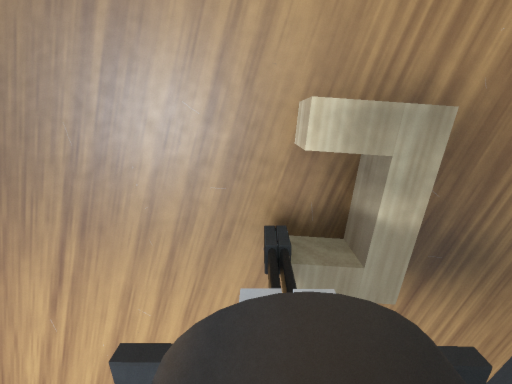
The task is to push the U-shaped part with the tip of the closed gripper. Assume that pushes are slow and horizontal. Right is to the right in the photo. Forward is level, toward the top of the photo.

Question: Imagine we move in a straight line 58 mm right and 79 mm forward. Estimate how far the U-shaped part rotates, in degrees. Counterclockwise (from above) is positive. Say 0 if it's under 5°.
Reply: -21

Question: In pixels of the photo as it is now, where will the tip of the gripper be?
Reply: [395, 97]

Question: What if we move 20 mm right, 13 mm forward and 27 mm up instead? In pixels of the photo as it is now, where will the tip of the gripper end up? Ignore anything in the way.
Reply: [322, 242]

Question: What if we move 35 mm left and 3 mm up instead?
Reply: [216, 240]
